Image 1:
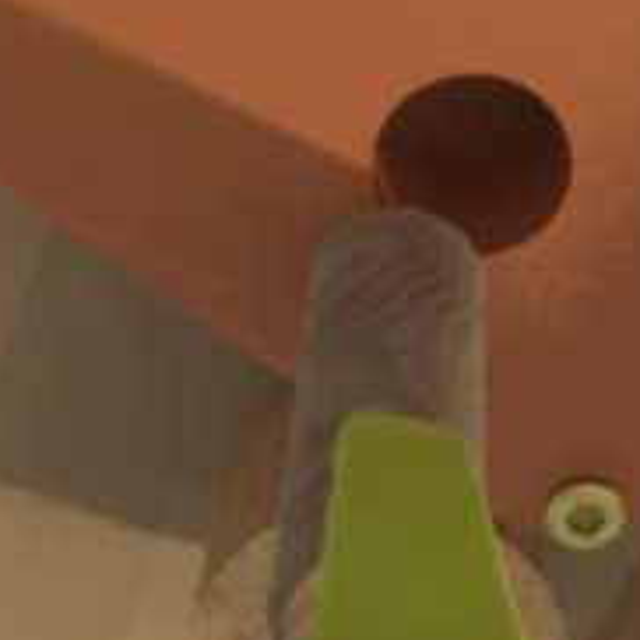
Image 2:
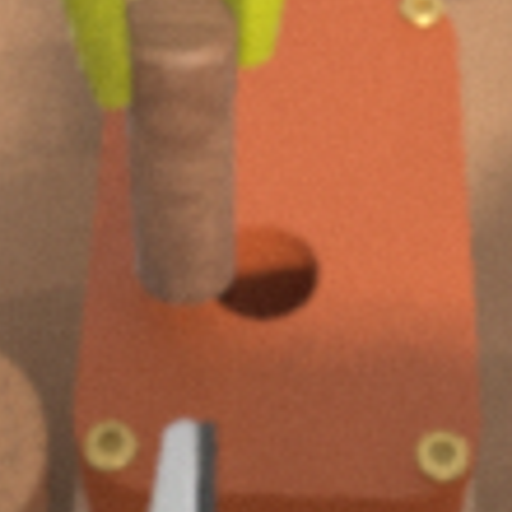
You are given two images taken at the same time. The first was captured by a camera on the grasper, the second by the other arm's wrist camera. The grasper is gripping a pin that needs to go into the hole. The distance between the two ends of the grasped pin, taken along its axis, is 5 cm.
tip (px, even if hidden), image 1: (397, 279)
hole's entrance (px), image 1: (471, 167)
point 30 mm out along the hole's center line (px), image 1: (486, 359)
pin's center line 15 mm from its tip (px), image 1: (392, 367)
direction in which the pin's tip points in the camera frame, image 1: [0.04, -0.52, 0.85]
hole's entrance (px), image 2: (262, 271)
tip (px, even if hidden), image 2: (185, 269)
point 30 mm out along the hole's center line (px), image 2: (265, 140)
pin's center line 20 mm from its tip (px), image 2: (182, 178)
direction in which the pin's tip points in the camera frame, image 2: [-0.01, 0.65, 0.76]
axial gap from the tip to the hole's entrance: 0.0015 m
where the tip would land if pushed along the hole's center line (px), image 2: (185, 275)
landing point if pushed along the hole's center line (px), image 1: (397, 269)
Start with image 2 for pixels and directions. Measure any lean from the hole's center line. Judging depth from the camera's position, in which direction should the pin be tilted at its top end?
Toward the camera's position
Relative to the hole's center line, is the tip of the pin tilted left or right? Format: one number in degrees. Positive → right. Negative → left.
-0.5
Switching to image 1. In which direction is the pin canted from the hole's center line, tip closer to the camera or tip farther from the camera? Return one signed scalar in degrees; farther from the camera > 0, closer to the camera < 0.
2.2
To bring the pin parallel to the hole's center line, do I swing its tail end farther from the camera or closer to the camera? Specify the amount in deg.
2.2 deg farther
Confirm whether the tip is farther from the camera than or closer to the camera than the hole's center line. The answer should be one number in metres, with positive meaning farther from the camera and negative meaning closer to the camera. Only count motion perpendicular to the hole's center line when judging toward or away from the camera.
0.0088
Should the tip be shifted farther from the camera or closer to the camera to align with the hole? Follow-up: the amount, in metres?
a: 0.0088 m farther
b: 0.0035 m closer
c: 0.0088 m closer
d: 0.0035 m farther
c
